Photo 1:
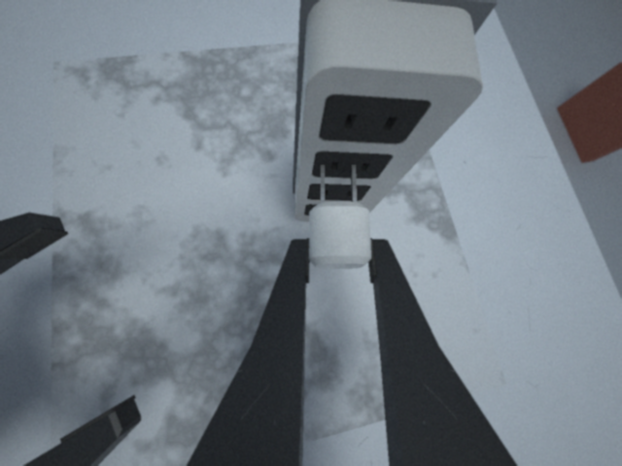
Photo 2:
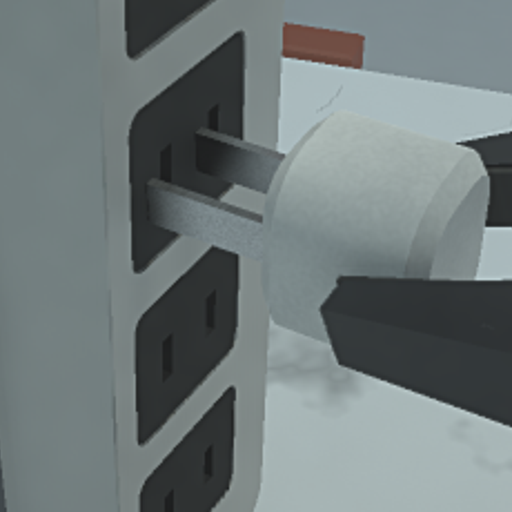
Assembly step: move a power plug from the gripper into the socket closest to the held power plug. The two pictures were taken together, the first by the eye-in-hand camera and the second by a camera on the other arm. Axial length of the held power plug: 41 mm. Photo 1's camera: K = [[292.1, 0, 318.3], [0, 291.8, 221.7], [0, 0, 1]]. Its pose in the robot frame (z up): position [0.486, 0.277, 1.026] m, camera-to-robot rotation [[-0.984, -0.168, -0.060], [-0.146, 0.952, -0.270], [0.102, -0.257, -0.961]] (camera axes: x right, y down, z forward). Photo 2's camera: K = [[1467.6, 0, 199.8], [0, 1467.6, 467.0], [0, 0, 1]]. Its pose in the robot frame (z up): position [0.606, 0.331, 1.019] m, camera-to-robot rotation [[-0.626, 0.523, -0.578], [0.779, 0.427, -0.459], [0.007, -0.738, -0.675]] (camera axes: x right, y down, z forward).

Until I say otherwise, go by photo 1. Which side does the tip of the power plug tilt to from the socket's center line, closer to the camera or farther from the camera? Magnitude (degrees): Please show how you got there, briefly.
If it were straight, the power plug would be seen about 65° from end-on
It's seen about 66° from end-on
Its tail end leans 66 - 65 = 1° farther from the camera, so its tip points closer to the camera
So: 1° closer
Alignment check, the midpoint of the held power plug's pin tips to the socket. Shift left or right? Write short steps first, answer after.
Tip at [337, 167], socket at [349, 166]
Gap along the axis ≈ 0.2 mm
Pushed straight in, it lands at [337, 167]
Its miss has a component of 11.9 px left
Scale that way ≈ 2.41 px/mm
Offset = 11.9 / 2.41 = 4.9 mm
So: right
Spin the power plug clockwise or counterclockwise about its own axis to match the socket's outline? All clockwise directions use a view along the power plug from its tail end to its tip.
clockwise
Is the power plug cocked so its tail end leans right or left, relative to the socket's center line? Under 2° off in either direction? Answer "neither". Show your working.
Tip at [337, 167]
30 mm back along its center line: [338, 238]
If it were straight, that would be at [339, 238]
The difference has a component of 0.3 px left
At about 2.56 px/mm, that's 0.3 / 2.56 = 0.1 mm
Its tail end leans asin(0.1 / 30) = 0° that way
So: neither
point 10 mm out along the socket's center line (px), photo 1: [350, 189]
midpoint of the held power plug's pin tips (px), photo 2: [173, 173]
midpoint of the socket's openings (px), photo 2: [190, 151]
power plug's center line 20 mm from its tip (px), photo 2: [305, 218]
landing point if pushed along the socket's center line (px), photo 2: [171, 173]
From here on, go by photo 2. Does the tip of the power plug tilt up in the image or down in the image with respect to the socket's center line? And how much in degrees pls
1° up
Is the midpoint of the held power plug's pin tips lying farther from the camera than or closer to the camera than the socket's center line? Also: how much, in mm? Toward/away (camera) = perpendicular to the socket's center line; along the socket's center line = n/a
3.6 mm closer
